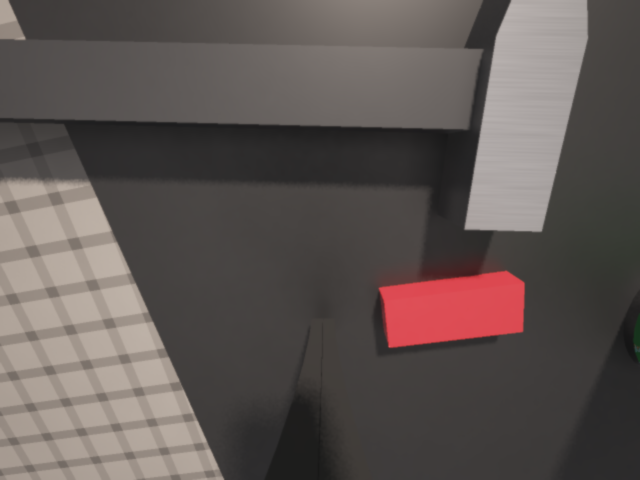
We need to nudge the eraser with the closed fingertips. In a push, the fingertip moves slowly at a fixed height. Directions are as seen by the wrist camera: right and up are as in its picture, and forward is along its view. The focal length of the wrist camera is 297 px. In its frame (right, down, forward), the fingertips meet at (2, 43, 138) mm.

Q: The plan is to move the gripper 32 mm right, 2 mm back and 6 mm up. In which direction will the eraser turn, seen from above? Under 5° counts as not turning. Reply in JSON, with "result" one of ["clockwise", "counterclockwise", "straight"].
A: {"result": "straight"}

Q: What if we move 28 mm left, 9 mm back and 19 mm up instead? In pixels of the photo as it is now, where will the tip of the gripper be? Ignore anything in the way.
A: (259, 294)
